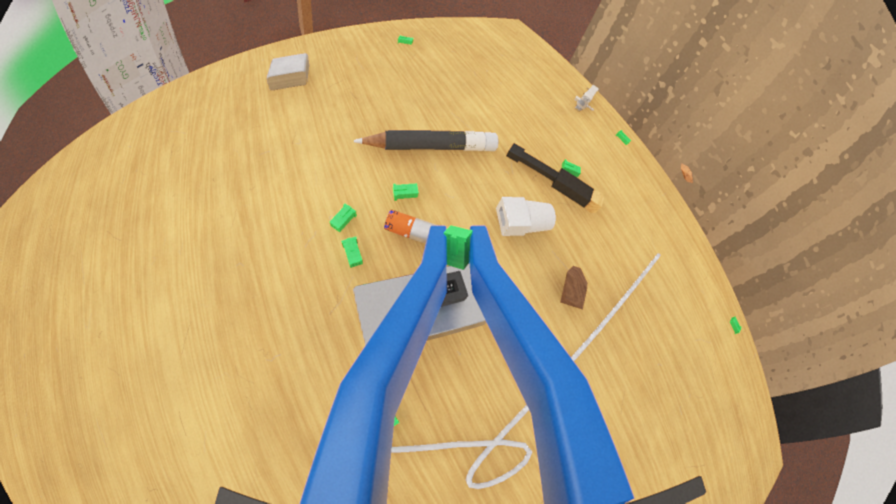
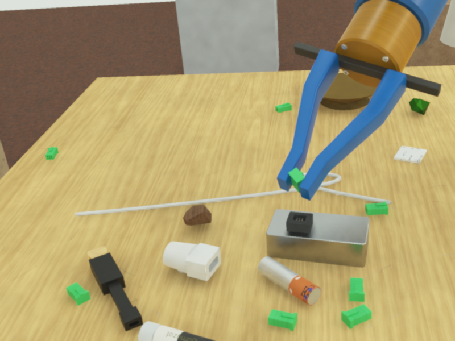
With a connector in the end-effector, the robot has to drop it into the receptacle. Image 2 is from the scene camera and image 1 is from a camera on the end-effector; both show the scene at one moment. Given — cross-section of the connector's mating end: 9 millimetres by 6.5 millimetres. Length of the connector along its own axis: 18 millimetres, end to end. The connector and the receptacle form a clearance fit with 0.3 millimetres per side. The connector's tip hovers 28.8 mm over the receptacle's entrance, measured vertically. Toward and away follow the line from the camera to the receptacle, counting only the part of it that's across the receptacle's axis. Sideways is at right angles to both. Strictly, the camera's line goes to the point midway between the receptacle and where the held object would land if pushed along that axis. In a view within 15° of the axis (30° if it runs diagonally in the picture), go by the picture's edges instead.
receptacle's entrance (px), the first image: (449, 286)
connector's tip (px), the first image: (457, 264)
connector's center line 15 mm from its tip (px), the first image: (458, 236)
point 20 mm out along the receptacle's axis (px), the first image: (456, 274)
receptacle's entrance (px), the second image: (299, 217)
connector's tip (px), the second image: (299, 186)
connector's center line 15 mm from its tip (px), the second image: (297, 176)
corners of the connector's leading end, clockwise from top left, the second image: (292, 184), (299, 179), (306, 188), (299, 193)
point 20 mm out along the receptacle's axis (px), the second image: (299, 195)
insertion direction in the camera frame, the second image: [0.08, 0.88, 0.48]
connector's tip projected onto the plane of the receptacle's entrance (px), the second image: (300, 219)
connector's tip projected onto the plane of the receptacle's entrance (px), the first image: (446, 284)
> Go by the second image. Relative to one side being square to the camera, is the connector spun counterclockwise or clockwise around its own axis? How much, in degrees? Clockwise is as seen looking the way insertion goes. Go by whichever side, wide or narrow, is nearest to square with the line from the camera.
Can't tell exactly from this view: probably between 1.0 deg counterclockwise and 37.0 deg counterclockwise. I'd look again from closer, or from another side.
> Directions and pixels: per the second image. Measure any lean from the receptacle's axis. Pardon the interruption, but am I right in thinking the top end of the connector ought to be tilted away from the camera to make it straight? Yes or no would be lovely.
Yes
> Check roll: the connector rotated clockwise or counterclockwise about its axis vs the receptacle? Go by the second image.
clockwise
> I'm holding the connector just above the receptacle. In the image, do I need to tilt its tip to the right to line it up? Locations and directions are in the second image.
No
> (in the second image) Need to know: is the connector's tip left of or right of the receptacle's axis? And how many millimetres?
right, 0.3 mm
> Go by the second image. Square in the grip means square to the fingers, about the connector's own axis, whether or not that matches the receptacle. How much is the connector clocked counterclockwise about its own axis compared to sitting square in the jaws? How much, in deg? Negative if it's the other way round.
-26.5
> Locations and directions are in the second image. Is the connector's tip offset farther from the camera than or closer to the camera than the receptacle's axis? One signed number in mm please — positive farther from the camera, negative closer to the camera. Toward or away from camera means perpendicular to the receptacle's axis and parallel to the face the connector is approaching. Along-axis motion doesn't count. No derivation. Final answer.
-1.9
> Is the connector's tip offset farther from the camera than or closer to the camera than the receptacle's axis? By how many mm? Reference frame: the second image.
closer, 1.9 mm
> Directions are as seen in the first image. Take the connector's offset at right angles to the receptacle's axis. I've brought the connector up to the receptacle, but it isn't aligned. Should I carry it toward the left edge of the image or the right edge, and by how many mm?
The right edge, 1.7 mm
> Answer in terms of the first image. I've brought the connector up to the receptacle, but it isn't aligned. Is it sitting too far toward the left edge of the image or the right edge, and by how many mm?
The left edge, 1.7 mm
